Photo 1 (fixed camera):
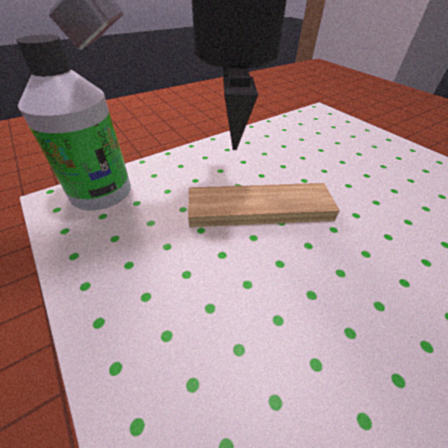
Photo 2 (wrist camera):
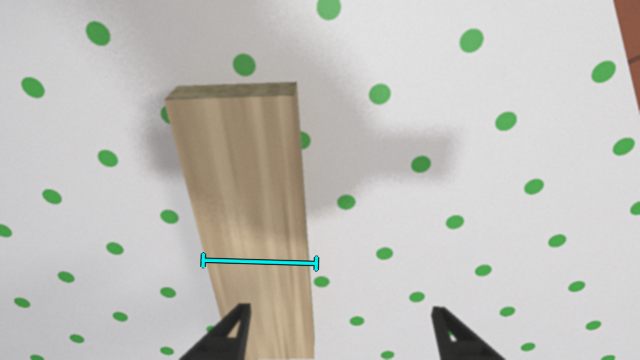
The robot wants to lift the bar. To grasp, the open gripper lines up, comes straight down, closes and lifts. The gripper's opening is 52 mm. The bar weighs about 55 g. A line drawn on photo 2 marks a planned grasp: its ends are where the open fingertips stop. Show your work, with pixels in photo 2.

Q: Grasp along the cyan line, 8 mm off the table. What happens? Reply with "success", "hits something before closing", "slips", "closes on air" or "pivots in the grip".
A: Open fingertips: [203, 260] and [316, 263]
Way in: clear.
The fingers overlap it by 7 mm from their tips.
Width at the pads: 44 mm
Once gripped, the pads press on it head-on.
Weight: about 55 g
Center of mass: [258, 246], 9 mm horizontally from the middle of where it's gripped
The pads can hold that.
Answer: success
